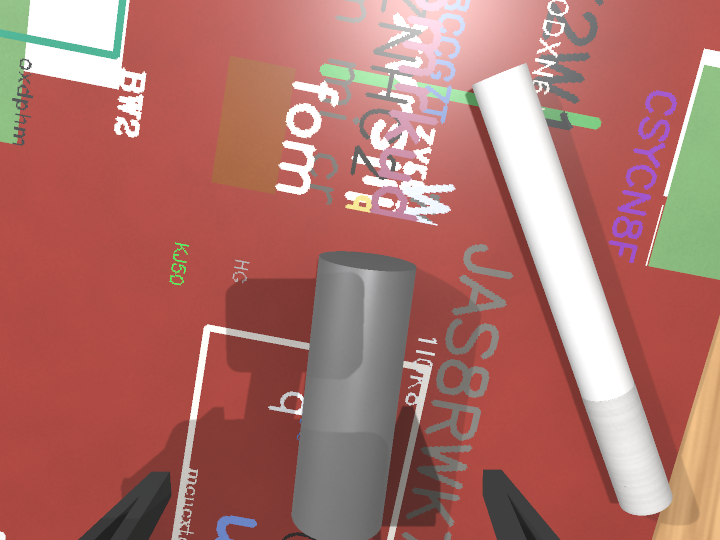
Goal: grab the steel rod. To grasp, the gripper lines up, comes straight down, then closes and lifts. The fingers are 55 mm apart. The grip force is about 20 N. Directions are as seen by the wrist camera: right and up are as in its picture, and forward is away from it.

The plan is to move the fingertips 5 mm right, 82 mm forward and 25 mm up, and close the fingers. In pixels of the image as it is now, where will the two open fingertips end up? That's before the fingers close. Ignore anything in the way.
(265, 310) and (448, 309)

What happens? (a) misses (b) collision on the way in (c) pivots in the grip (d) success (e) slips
d
